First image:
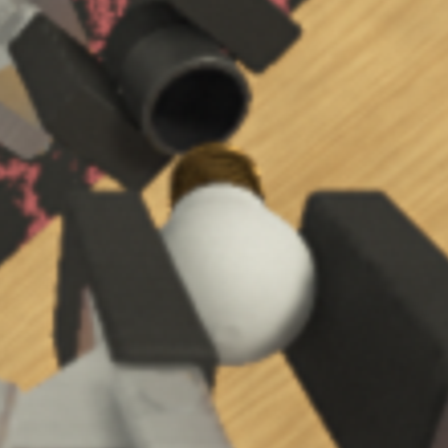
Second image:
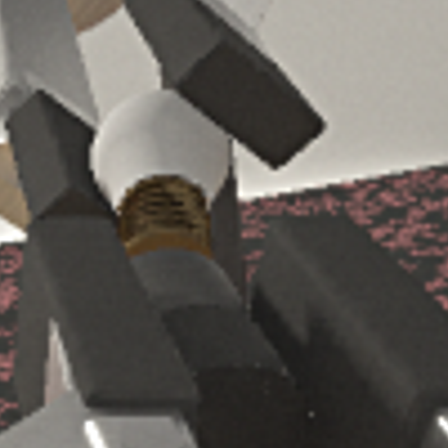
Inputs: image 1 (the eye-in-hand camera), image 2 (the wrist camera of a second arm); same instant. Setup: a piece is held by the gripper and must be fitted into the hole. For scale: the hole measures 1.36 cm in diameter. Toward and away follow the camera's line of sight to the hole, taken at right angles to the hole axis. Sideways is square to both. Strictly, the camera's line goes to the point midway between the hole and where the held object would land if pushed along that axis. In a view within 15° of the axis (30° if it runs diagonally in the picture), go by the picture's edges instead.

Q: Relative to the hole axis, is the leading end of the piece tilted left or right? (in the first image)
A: right

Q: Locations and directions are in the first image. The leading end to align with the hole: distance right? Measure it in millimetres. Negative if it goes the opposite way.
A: 3.6

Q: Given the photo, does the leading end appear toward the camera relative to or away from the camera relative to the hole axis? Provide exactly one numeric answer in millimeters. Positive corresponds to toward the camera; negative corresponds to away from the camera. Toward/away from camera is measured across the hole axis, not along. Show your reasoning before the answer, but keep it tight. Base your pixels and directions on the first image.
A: The first image: leading end at [213, 179], hole at [197, 110]
The second image: leading end at [165, 266], hole at [161, 308]
Let g be the gap along the axis, d the offset away from the first image's camera, and s the offset to the right in the first image
s ≈ -3.6 mm
In the first image it looks 9.1 mm out along the axis: 0.55 g + 0.83 d + 0.02 s = 9.1
In the second image it looks 4.7 mm out along the axis: 0.56 g - 0.8 d + 0.23 s = 4.7
Solving: g = 13.2 mm, d = 2.3 mm
So: -2.3

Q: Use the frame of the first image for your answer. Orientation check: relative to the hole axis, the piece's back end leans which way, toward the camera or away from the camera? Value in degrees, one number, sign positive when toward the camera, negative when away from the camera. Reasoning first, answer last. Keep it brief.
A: Leading end at [213, 179]
30 mm back along its center line: [226, 312]
If it were straight, that would be at [307, 316]
The difference has a component of 36.7 px toward the camera
At about 6.6 px/mm, that's 36.7 / 6.6 = 5.6 mm
Its back end leans asin(5.6 / 30) = 11° that way, so its leading end points away from the camera
So: 11

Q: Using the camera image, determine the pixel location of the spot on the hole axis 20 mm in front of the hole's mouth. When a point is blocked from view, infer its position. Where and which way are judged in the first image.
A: [248, 179]

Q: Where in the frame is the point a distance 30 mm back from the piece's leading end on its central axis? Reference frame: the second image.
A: [158, 135]

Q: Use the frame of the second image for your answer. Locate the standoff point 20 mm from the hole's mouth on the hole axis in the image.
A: [123, 233]

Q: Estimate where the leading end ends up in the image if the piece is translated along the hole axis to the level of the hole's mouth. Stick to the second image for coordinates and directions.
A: [194, 318]

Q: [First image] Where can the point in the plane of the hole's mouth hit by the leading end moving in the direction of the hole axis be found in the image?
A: [183, 135]
